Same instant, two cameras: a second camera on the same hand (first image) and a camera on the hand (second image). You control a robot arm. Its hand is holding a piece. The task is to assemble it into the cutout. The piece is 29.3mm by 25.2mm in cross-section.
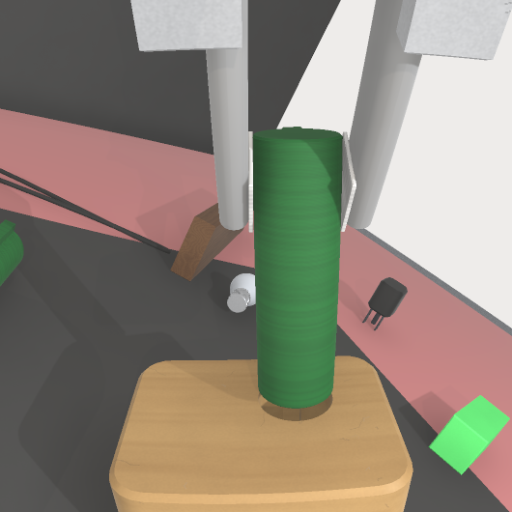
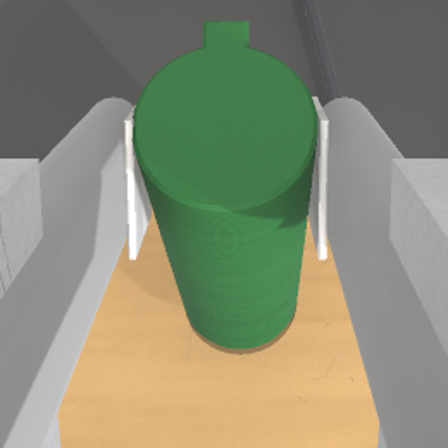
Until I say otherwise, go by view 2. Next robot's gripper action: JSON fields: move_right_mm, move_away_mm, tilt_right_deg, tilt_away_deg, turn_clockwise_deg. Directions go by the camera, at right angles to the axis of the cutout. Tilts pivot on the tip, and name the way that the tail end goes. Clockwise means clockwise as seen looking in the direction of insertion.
{"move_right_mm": 0.0, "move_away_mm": 0.0, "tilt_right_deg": 0, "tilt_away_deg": 0, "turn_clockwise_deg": 0}
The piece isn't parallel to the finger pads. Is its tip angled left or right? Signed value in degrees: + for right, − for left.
+1.1
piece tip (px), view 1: [295, 386]
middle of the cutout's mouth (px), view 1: [295, 397]
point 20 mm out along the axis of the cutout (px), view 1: [296, 348]
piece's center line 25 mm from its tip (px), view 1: [296, 322]
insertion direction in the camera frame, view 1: [0.02, 0.95, 0.30]
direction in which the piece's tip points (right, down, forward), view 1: [0.02, 0.95, 0.30]
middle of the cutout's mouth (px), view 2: [240, 299]
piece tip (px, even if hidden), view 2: [240, 293]
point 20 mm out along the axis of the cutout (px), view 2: [238, 273]
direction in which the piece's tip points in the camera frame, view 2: [0.01, 0.43, 0.90]
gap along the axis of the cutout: 4.7 mm
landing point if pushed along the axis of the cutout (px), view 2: [240, 299]
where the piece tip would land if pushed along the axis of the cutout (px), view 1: [295, 397]
